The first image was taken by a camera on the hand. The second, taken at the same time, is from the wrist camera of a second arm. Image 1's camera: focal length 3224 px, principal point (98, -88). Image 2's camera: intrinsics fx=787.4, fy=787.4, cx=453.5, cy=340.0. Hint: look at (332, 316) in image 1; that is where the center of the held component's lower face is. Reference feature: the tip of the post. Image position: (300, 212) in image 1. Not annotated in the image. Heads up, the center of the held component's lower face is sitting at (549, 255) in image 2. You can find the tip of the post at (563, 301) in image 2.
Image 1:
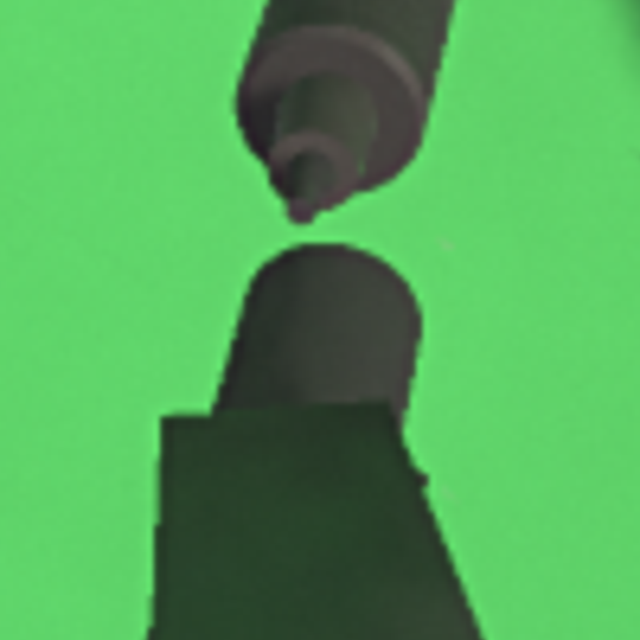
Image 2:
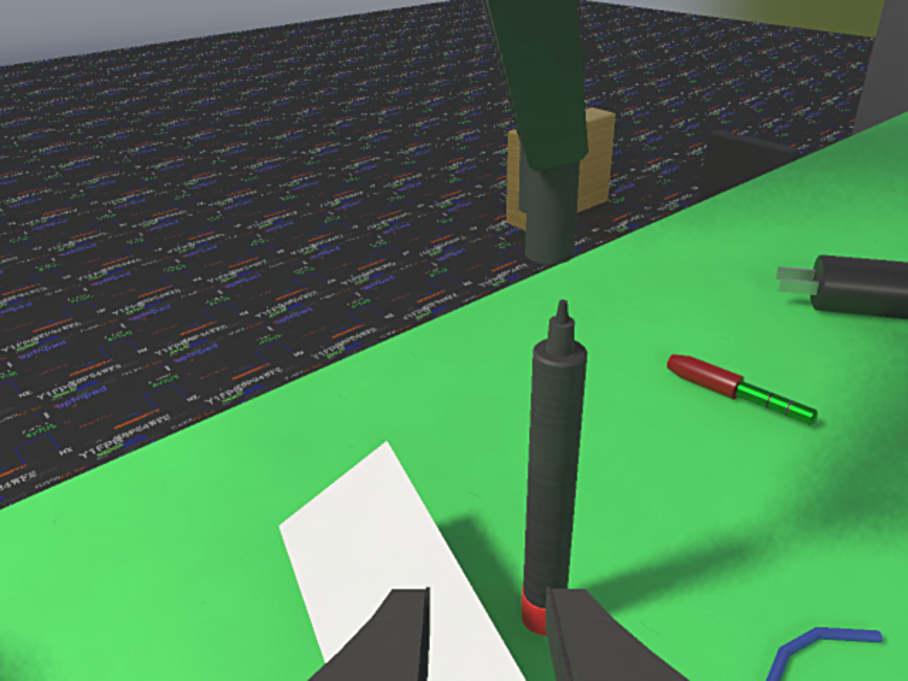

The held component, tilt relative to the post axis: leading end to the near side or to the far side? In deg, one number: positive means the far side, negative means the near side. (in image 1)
-2
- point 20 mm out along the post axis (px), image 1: (246, 397)
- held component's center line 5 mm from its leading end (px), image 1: (320, 366)
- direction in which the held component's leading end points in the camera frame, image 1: [0.20, -0.45, 0.87]
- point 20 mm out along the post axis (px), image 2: (568, 214)
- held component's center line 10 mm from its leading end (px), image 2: (551, 209)
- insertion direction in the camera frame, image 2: [0.02, 0.86, 0.52]
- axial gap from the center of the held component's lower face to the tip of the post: 10.9 mm
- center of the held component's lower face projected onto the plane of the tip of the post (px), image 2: (547, 301)
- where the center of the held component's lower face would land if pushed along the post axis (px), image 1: (358, 219)
